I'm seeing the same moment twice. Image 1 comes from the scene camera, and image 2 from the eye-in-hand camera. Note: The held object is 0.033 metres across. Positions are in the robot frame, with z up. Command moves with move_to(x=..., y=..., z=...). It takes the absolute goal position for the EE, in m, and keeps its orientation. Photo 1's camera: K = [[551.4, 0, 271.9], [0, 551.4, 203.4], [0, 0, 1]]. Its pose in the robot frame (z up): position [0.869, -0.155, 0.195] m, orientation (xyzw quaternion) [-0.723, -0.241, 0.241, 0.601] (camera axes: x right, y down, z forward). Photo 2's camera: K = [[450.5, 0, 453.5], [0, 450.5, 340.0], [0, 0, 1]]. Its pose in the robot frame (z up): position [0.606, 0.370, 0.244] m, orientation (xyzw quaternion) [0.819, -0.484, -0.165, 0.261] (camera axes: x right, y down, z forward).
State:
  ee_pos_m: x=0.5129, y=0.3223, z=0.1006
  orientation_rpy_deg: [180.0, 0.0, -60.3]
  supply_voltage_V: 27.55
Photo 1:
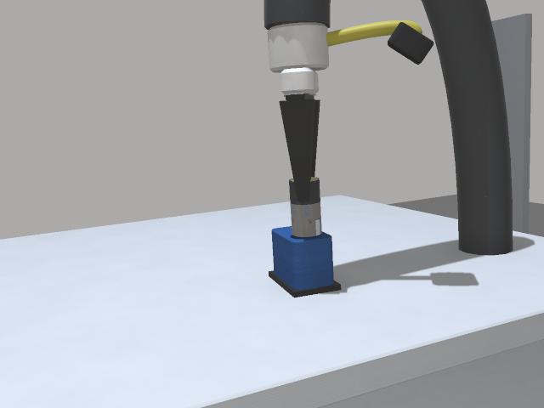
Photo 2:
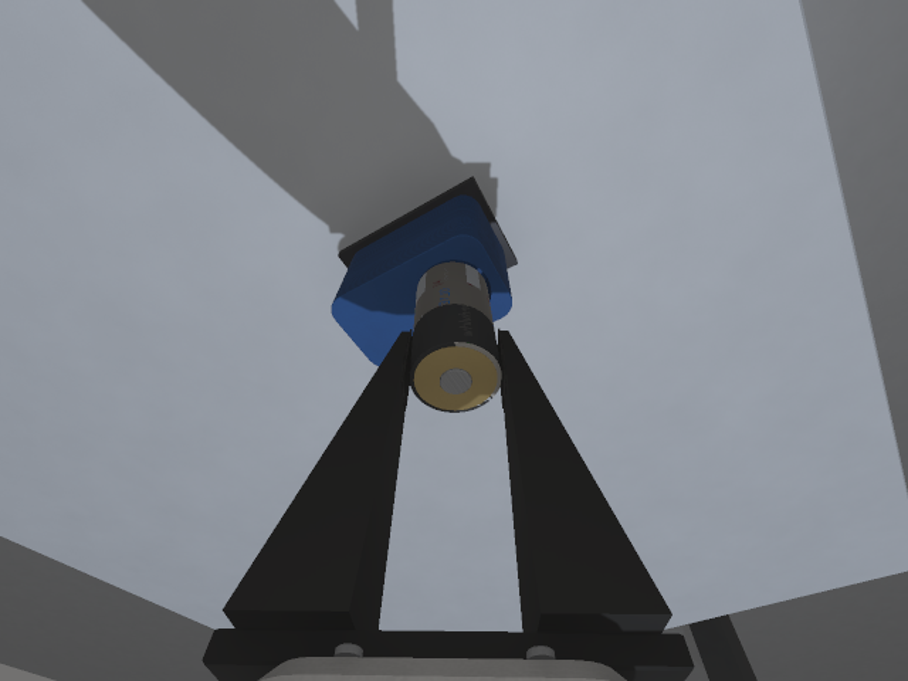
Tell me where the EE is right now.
x=0.5129, y=0.3223, z=0.1006
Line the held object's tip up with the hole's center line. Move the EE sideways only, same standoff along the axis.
move_to(x=0.5122, y=0.3210, z=0.1006)
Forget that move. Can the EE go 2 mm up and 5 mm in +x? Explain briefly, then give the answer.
Now at x=0.5129, y=0.3223, z=0.1006
Move by x=0.0050, y=0.0000, z=0.0020
x: 0.5129 + 0.0050 = 0.5179
y: 0.3223 + 0.0000 = 0.3223
z: 0.1006 + 0.0020 = 0.1026
Answer: move_to(x=0.5179, y=0.3223, z=0.1026)
